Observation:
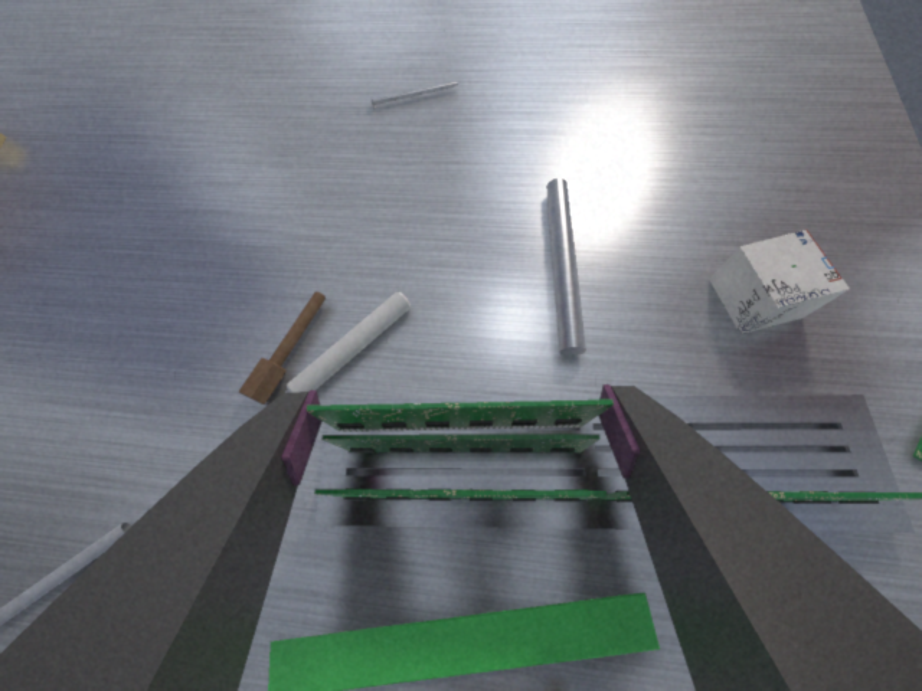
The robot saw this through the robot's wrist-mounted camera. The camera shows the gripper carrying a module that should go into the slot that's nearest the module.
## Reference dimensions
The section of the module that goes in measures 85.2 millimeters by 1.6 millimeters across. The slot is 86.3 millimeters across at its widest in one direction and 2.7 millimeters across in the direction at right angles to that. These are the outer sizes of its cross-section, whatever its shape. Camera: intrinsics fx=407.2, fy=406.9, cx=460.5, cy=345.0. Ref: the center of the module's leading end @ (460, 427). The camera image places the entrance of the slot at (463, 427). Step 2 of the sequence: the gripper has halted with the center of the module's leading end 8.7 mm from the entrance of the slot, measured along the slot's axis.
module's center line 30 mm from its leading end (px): (460, 407)
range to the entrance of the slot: 15.6 cm
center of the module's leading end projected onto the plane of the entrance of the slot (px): (462, 431)
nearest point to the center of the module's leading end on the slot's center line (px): (461, 422)
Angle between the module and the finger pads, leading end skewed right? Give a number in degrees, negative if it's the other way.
0
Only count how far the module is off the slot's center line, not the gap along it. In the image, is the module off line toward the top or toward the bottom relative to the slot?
Toward the bottom
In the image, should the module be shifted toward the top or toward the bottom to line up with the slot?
Toward the top
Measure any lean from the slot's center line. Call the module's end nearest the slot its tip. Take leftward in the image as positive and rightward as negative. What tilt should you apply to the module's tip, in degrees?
-4°
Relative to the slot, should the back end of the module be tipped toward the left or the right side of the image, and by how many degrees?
Toward the left side, 4 degrees
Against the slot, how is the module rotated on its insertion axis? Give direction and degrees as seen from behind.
Anticlockwise 2°
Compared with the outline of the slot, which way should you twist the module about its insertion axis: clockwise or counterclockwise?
Twist it clockwise.
